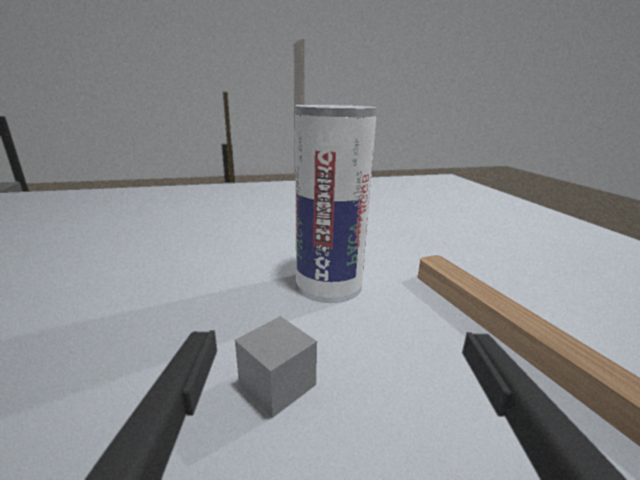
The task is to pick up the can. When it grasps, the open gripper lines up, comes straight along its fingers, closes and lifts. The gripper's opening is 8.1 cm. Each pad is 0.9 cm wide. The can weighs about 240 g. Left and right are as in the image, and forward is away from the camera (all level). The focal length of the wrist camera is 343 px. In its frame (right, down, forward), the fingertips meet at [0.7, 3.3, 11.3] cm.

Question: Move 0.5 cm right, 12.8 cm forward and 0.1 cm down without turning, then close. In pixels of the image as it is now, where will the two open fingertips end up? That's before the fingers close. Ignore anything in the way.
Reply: [277, 215] and [397, 217]

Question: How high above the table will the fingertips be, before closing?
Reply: 6.6 cm

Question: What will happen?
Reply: It slips out as the fingers close.
